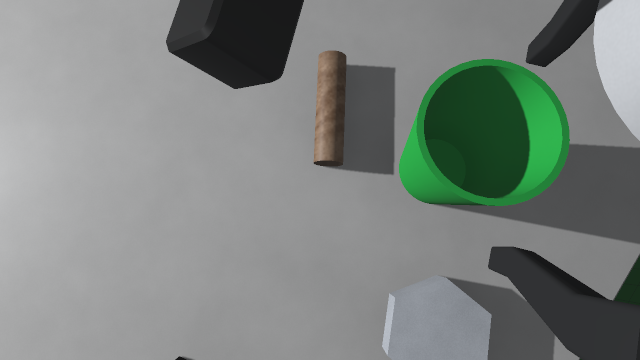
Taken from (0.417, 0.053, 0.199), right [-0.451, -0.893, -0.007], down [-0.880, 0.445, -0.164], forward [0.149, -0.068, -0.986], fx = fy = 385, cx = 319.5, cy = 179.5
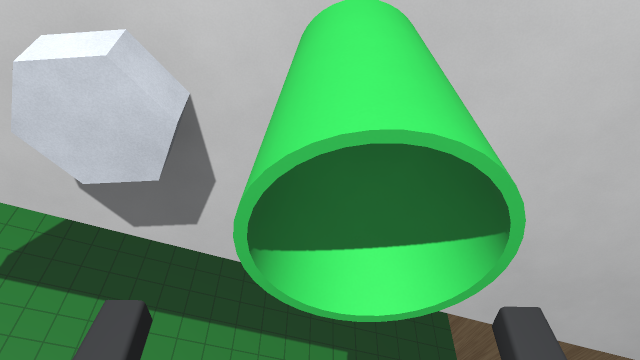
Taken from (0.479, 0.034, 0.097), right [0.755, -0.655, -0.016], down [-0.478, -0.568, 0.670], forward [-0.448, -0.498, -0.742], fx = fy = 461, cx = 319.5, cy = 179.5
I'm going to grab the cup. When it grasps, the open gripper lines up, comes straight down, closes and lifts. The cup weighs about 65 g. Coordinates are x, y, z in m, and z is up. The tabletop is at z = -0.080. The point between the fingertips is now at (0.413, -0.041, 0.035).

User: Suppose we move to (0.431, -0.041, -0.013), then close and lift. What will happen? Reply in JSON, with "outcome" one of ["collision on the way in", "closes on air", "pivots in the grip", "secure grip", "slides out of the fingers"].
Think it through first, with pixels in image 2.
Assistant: Open fingertips: (230, 151) and (508, 155)
Their height above the table: 0.067 m
Way in: clear.
The fingers overlap it by 0.033 m from their tips.
Width at the pads: 0.068 m
Once gripped, the pads press on it about 10° from head-on.
Weight: about 65 g
Center of mass: (364, 127), 0.004 m horizontally from the middle of where it's gripped
The pads can hold that.
Answer: {"outcome": "secure grip"}

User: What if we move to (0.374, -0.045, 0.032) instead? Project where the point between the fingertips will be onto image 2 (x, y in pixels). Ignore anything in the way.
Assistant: (228, 358)

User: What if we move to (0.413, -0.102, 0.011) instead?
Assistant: (438, 327)
